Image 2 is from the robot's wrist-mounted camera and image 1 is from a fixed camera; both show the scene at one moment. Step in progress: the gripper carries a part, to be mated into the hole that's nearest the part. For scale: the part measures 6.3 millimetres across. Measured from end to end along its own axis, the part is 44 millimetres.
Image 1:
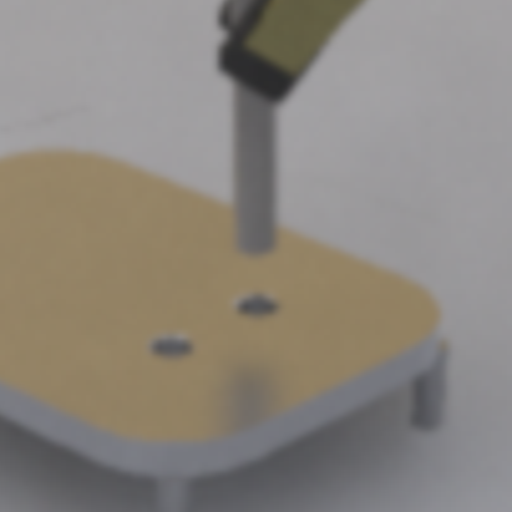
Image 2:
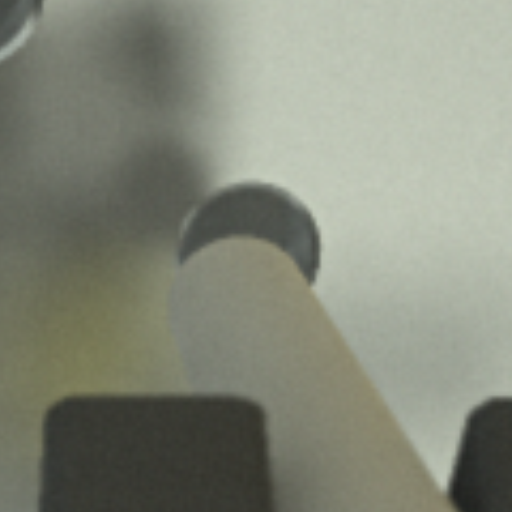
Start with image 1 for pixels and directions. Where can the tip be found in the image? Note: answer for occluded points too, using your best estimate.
[255, 246]
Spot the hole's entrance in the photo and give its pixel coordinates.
[257, 305]
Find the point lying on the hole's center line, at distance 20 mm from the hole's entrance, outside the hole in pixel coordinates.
[261, 185]
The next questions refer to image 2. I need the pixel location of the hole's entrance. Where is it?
[247, 256]
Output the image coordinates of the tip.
[237, 305]
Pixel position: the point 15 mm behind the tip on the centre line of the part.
[279, 390]
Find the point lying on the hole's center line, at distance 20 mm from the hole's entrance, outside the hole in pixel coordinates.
[334, 373]
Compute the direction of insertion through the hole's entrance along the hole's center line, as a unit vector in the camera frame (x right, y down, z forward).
[-0.08, -0.40, 0.91]
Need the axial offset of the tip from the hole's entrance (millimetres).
11.0 mm
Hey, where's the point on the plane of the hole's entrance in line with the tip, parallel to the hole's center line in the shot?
[196, 245]
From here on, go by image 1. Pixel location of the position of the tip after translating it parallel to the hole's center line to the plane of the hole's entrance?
[253, 312]
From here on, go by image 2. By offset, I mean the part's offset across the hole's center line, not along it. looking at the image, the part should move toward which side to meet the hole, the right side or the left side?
the right side
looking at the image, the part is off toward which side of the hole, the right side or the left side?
the left side
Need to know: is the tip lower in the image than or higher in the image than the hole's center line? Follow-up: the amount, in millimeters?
Higher, 0.5 mm
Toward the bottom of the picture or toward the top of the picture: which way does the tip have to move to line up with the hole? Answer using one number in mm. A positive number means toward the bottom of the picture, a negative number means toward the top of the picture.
0.5
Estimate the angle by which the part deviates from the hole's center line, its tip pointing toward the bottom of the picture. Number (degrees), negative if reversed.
2
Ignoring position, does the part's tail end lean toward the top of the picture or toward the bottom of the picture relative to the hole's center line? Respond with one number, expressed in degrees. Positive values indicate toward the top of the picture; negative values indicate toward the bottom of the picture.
2
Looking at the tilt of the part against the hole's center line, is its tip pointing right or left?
Right
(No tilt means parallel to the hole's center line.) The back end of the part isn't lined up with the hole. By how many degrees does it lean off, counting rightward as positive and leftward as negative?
-4°
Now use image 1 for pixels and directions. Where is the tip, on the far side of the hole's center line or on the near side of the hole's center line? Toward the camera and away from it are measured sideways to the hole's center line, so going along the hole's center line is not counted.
Near side
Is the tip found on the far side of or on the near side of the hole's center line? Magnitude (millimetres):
Near side, 2.5 mm
